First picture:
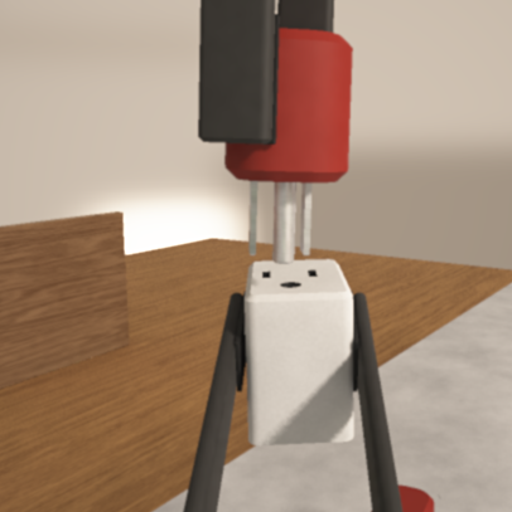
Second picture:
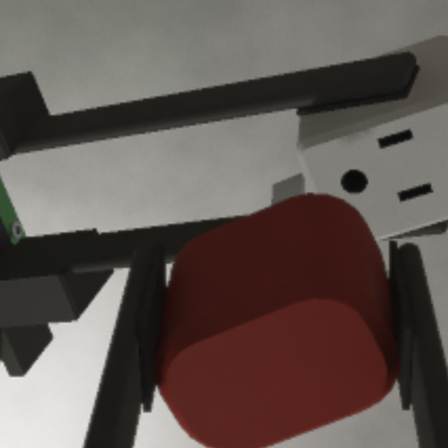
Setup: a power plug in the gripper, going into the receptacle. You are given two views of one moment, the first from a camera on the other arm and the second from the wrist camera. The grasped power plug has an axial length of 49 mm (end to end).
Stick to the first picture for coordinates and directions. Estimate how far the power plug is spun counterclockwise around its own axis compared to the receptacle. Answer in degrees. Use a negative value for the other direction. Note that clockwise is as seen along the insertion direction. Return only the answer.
5
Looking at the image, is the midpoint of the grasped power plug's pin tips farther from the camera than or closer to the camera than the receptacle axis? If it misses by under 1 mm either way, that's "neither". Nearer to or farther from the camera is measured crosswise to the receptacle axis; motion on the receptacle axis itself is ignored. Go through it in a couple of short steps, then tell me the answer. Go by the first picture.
The first picture: tip at x=280, y=257, receptacle at x=290, y=278
The second picture: tip at x=278, y=216, receptacle at x=381, y=173
Let g be the gap along the axis, d the offset away from the first picture's camera, and s the offset to the right in the first picture
s ≈ -2.2 mm
In the first picture it looks 5.0 mm out along the axis: 0.97 g + 0.26 d = 5.0
In the second picture it looks -20.9 mm across the axis (right is positive): 0.97 d + 0.23 s = -20.9
Solving: g = 10.8 mm, d = -21.0 mm
So: Closer
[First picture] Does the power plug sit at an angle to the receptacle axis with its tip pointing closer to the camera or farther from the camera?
Closer
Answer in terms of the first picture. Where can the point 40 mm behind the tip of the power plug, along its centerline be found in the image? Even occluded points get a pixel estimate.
x=285, y=83
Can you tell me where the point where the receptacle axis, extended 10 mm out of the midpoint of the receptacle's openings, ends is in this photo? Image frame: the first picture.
x=289, y=242
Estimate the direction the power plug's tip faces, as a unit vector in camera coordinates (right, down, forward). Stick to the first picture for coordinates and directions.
[-0.03, 1.00, 0.08]
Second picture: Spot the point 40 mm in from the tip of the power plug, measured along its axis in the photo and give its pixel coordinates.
x=277, y=340
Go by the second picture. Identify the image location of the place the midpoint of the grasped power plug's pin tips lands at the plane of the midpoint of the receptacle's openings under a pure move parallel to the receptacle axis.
x=281, y=192
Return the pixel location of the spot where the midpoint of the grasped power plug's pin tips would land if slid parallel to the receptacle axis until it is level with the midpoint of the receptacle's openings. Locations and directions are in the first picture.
x=281, y=302
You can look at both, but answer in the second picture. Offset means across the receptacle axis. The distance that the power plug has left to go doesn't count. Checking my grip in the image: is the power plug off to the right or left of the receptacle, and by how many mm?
Left, 20.5 mm
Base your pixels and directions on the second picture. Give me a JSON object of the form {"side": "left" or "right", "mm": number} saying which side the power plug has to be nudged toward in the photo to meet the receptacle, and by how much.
{"side": "right", "mm": 20.5}
